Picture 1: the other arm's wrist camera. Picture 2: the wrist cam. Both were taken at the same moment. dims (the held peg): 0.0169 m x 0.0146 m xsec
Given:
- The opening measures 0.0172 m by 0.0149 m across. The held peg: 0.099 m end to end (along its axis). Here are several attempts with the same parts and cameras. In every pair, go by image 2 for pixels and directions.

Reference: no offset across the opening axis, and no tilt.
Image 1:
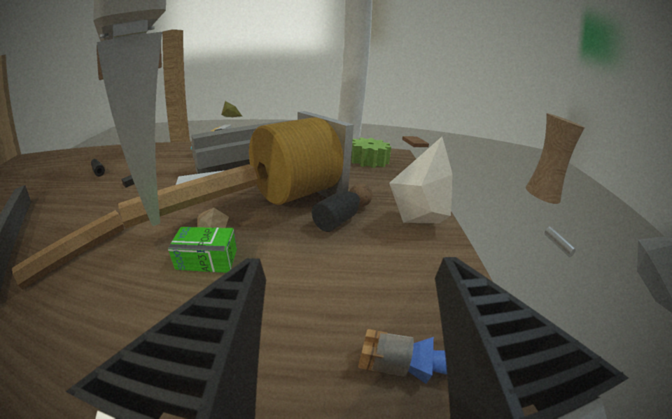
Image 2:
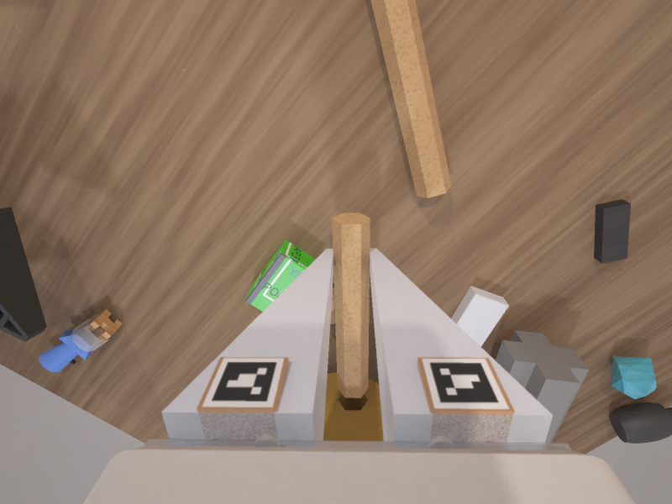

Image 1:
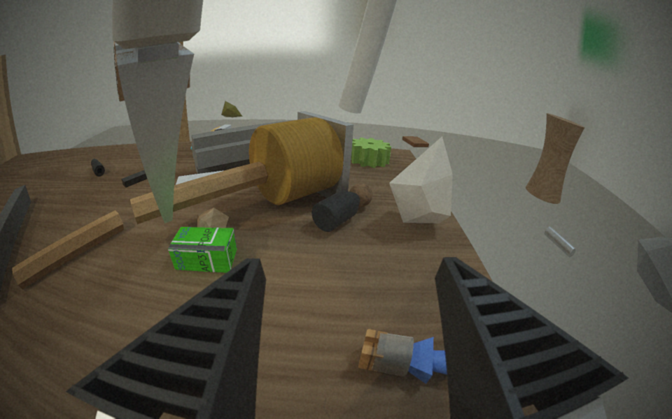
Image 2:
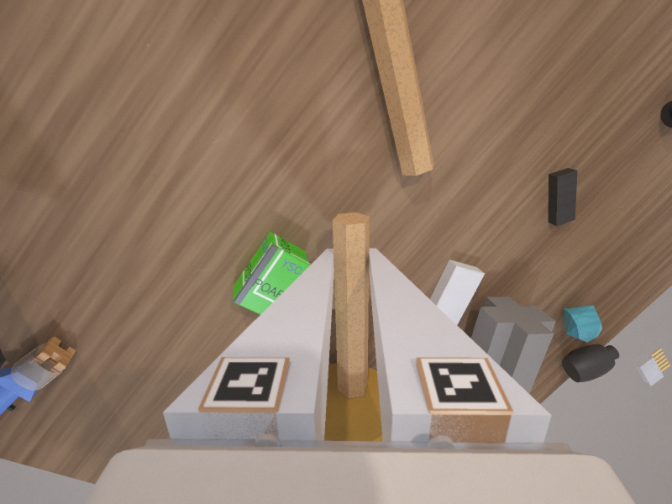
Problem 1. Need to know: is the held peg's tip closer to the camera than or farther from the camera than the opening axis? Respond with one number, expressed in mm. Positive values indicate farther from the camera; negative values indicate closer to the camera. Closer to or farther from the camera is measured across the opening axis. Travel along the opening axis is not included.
0

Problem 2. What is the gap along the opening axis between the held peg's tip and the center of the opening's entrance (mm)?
0

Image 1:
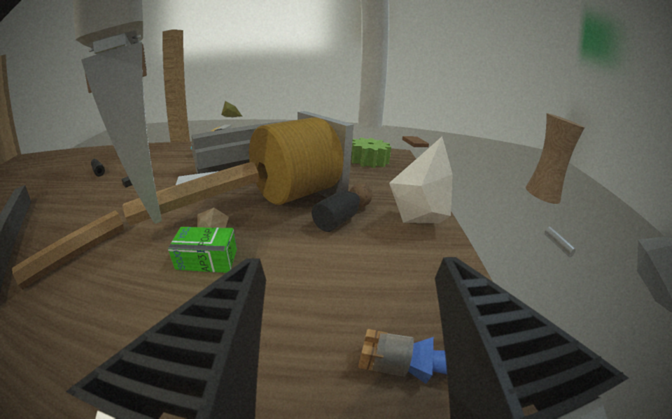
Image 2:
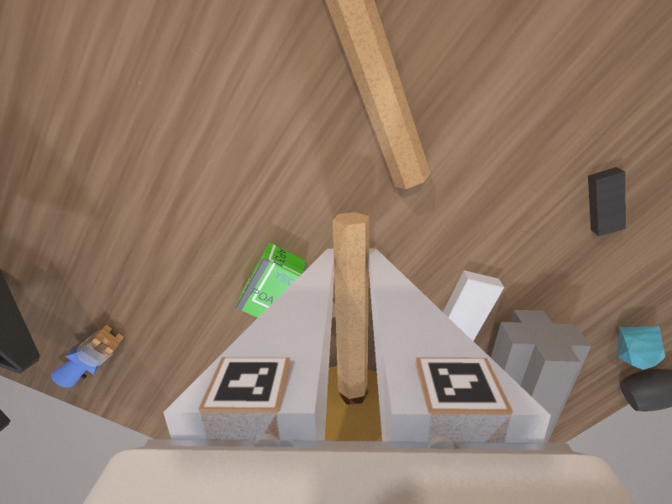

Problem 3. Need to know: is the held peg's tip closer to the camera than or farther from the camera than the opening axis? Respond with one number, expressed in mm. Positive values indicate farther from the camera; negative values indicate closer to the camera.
-2

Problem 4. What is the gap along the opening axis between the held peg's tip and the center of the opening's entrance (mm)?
7

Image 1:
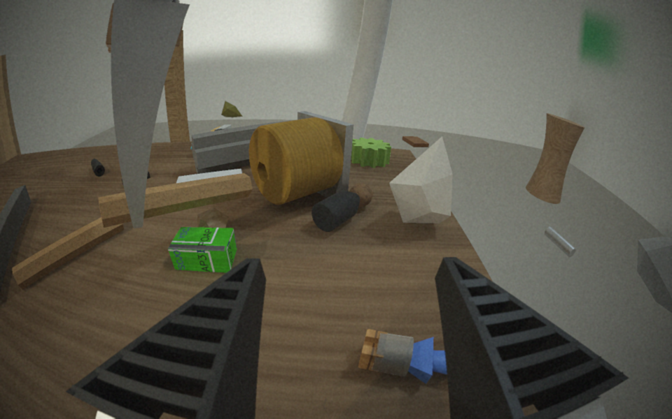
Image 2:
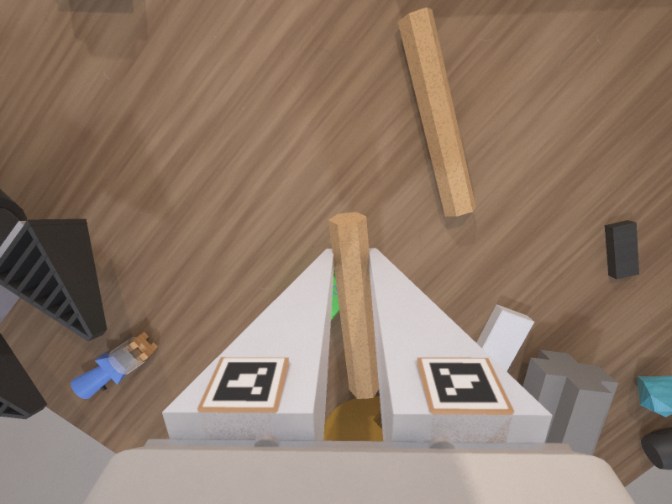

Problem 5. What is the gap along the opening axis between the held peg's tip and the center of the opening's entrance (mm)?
20
